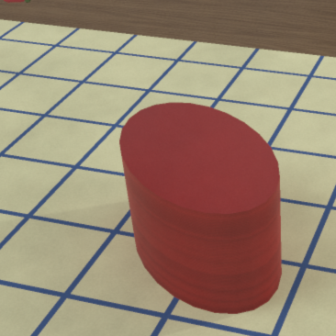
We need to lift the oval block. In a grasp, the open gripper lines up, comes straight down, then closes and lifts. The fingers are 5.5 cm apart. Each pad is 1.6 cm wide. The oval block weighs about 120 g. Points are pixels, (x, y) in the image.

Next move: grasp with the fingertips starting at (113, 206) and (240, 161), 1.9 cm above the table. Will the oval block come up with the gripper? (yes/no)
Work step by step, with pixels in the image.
Way in: clear.
The fingers overlap it by 2.4 cm from their tips.
Width at the pads: 4.7 cm
Once gripped, the pads press on it about 10° from head-on.
Weight: about 120 g
Center of mass: (201, 201), 1.9 cm horizontally from the middle of where it's gripped
The pads can hold that.
Answer: yes
